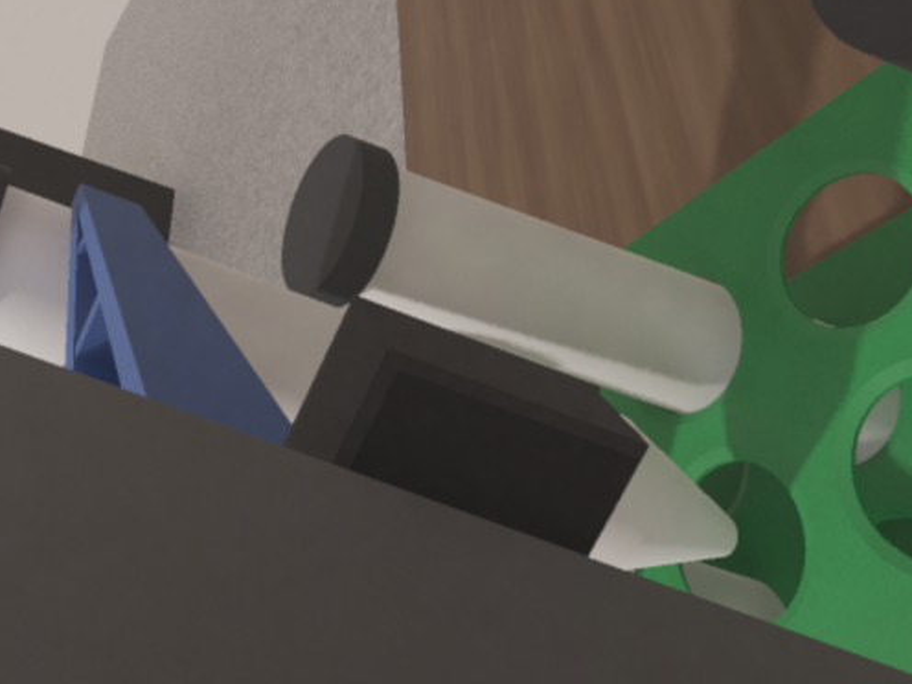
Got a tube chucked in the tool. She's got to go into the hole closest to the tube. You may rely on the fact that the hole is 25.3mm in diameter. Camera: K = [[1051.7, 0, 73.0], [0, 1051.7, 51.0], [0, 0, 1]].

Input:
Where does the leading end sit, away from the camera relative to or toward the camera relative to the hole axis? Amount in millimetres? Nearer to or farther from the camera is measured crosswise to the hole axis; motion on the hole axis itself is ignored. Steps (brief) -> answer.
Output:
Leading end at (722, 535), hole at (732, 540)
Gap along the axis ≈ 4.0 mm
Pushed straight in, it lands at (744, 543)
Its miss has a component of 12.5 px toward the camera
Scale that way ≈ 5.35 px/mm
Offset = 12.5 / 5.35 = 2.3 mm
Answer: toward, 2.3 mm

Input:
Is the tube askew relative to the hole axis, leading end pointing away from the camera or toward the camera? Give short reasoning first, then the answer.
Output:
Leading end at (722, 535)
50 mm back along its center line: (430, 428)
If it were straight, that would be at (435, 440)
The difference has a component of 7.0 px away from the camera
At about 3.6 px/mm, that's 7.0 / 3.6 = 1.9 mm
Its back end leans asin(1.9 / 50) = 2° that way, so its leading end points toward the camera
Answer: toward

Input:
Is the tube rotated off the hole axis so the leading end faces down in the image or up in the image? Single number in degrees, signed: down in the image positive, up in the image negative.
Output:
+2
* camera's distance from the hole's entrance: 21.1 cm
